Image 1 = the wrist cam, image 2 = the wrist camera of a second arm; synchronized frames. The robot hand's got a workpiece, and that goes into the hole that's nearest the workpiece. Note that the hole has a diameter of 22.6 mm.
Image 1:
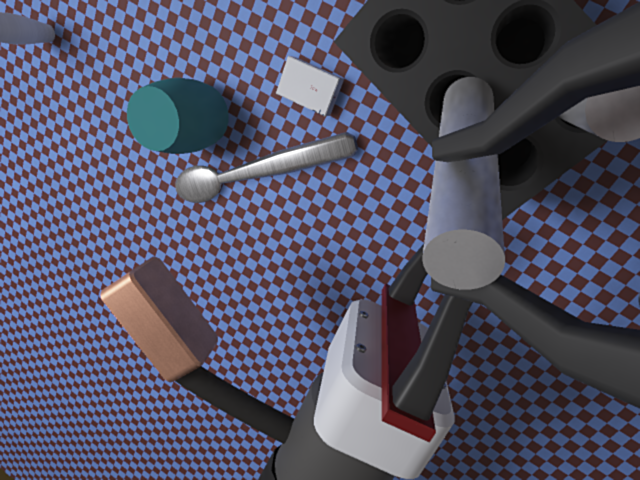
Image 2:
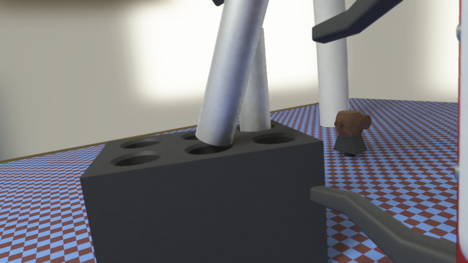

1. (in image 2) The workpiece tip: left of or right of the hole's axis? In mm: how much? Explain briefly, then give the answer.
Tip at (214, 138), hole at (208, 147)
Gap along the axis ≈ 3.7 mm
Pushed straight in, it lands at (214, 144)
Its miss has a component of 6.1 px right
Scale that way ≈ 1.87 px/mm
Offset = 6.1 / 1.87 = 3.3 mm
=> right, 3.3 mm
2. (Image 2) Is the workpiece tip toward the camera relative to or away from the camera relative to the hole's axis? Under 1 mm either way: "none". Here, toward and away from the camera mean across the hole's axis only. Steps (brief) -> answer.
Tip at (214, 138), hole at (208, 147)
Gap along the axis ≈ 3.7 mm
Pushed straight in, it lands at (214, 144)
Its miss has a component of 2.2 px away from the camera
Scale that way ≈ 0.44 px/mm
Offset = 2.2 / 0.44 = 5.0 mm
=> away
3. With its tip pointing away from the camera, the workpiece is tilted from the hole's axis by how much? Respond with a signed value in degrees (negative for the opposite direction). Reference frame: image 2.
10
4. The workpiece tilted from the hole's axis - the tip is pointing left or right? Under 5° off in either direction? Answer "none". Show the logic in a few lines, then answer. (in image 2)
Tip at (214, 138)
50 mm back along its center line: (236, 45)
If it were straight, that would be at (203, 43)
The difference has a component of 31.1 px right
At about 1.99 px/mm, that's 31.1 / 1.99 = 15.6 mm
Its back end leans asin(15.6 / 50) = 18° that way, so its tip points left
=> left
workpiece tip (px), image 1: (468, 100)
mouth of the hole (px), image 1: (454, 101)
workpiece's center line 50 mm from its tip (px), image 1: (466, 155)
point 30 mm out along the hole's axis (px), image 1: (448, 103)
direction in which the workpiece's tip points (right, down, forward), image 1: [0.26, -0.62, 0.75]
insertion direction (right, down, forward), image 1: [0.34, -0.30, 0.89]
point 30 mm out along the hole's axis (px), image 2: (202, 90)
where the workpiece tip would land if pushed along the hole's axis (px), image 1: (468, 100)
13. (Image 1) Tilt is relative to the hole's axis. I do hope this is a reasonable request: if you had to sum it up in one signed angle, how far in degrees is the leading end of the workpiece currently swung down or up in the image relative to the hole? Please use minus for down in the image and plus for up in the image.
+20°
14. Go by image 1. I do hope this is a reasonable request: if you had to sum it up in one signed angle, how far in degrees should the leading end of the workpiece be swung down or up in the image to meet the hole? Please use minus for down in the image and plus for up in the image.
-20°
